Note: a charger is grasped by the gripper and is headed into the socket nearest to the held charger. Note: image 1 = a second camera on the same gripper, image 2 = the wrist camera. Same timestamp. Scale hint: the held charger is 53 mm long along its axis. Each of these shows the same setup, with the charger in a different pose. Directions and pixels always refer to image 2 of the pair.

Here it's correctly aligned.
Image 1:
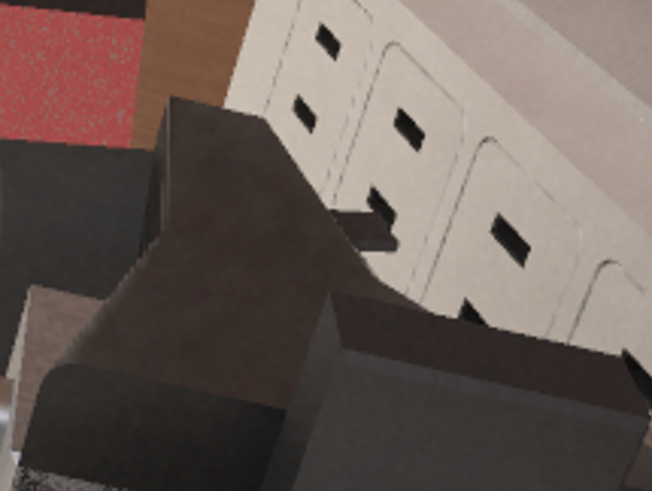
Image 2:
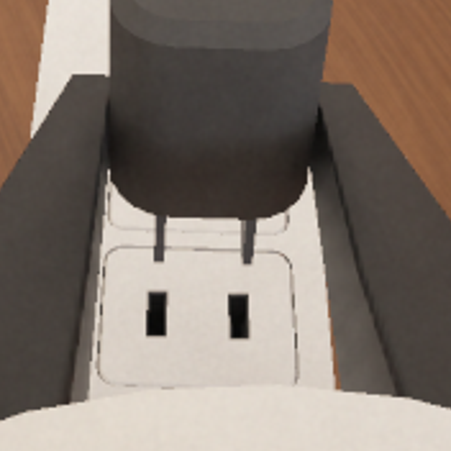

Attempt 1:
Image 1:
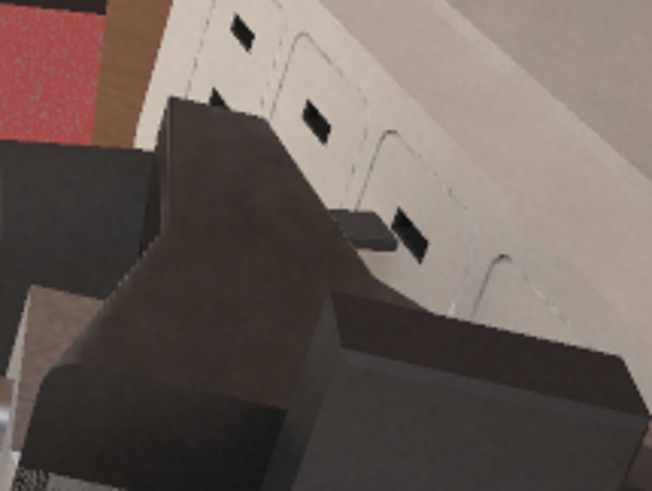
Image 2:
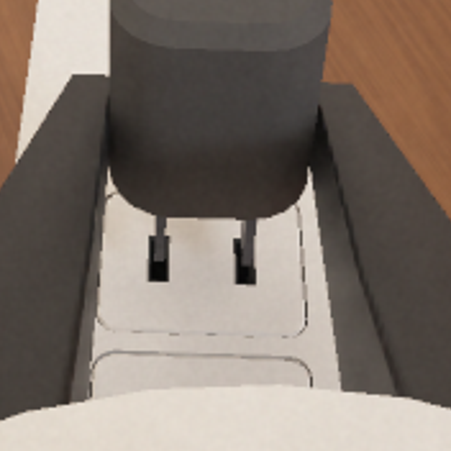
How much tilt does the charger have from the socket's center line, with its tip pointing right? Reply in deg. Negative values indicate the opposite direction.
0

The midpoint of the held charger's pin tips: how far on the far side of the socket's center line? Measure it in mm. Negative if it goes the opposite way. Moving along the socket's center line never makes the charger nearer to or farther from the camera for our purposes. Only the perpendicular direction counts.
0.4

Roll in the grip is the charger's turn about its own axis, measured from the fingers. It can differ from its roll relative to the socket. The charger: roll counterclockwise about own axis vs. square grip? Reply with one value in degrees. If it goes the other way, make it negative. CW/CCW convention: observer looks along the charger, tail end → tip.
0

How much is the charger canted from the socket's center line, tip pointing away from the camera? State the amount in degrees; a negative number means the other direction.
0
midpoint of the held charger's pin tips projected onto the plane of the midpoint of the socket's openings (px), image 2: [202, 257]
